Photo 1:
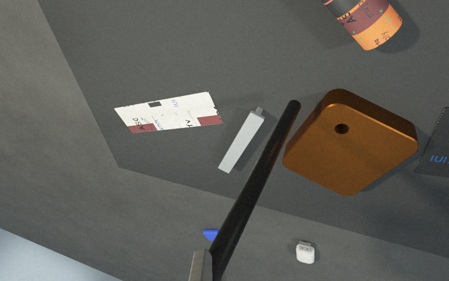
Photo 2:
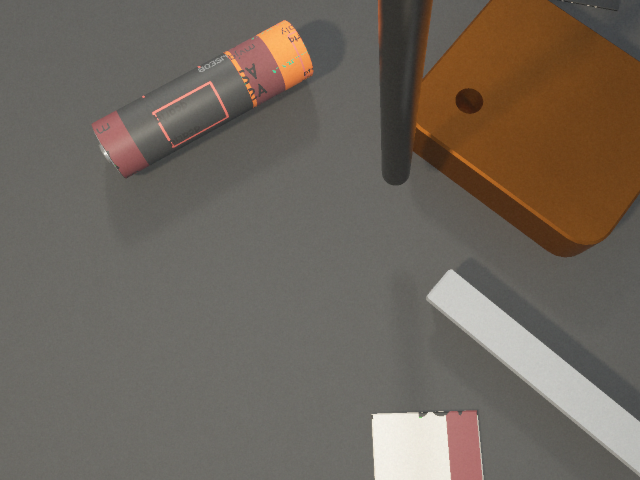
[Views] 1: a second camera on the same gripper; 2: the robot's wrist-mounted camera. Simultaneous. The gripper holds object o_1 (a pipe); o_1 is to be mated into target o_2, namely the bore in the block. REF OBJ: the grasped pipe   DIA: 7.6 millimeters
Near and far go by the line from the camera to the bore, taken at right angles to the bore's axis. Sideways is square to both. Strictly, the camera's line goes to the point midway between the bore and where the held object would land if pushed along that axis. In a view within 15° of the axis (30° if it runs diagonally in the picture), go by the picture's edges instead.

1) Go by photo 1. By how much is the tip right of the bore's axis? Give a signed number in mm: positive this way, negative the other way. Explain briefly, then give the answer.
Tip at (294, 105), bore at (341, 129)
Gap along the axis ≈ 3.7 mm
Pushed straight in, it lands at (295, 102)
Its miss has a component of 50.0 px left
Scale that way ≈ 1.79 px/mm
Offset = 50.0 / 1.79 = 27.9 mm
=> -27.9
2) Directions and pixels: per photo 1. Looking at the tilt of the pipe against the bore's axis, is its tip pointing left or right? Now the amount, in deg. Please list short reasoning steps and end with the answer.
Tip at (294, 105)
50 mm back along its center line: (266, 161)
If it were straight, that would be at (277, 170)
The difference has a component of 11.3 px left
At about 2.25 px/mm, that's 11.3 / 2.25 = 5.0 mm
Its back end leans asin(5.0 / 50) = 6° that way, so its tip points right
=> 6° right
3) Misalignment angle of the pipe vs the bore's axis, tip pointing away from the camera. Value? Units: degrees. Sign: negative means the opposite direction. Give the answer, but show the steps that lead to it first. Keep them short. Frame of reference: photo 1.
Tip at (294, 105)
50 mm back along its center line: (266, 161)
If it were straight, that would be at (277, 170)
The difference has a component of 5.8 px closer to the camera
At about 1.48 px/mm, that's 5.8 / 1.48 = 3.9 mm
Its back end leans asin(3.9 / 50) = 4° that way, so its tip points farther from the camera
=> +4
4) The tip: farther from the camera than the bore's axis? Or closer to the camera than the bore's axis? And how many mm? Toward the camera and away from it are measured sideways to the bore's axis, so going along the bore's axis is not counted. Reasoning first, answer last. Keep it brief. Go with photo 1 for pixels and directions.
Photo 1: tip at (294, 105), bore at (341, 129)
Photo 2: tip at (395, 172), bore at (469, 100)
Let g be the gap along the axis, d the offset away from photo 1's camera, and s the offset to the right in photo 1
s ≈ -27.8 mm
In photo 1 it looks -12.3 mm out along the axis: 0.64 g + 0.76 d + 0.1 s = -12.3
In photo 2 it looks -9.3 mm across the axis (right is positive): 0.98 d - 0.22 s = -9.3
Solving: g = 3.8 mm, d = -15.7 mm
=> 15.7 mm closer
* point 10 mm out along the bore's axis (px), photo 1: (341, 140)
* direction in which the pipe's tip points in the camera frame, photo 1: [0.43, -0.59, 0.68]
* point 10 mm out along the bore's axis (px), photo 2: (477, 84)
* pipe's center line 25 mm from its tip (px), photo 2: (397, 142)
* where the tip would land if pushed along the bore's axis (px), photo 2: (394, 176)
